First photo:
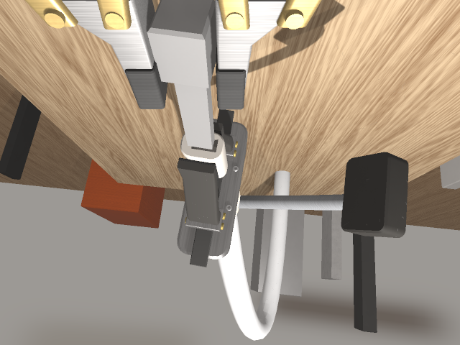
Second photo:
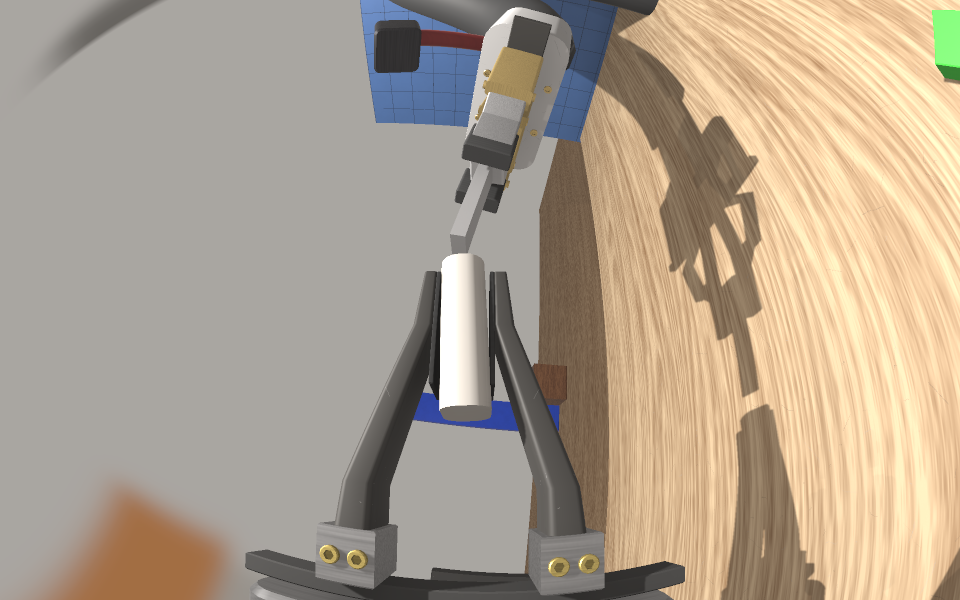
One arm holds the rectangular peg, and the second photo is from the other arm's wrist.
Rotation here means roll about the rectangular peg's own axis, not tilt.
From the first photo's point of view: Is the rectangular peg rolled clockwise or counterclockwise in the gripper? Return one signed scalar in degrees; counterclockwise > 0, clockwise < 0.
-10

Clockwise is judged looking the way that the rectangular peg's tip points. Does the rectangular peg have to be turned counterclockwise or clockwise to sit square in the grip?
Counterclockwise

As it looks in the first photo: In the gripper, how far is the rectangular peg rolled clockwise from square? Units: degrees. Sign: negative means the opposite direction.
+10
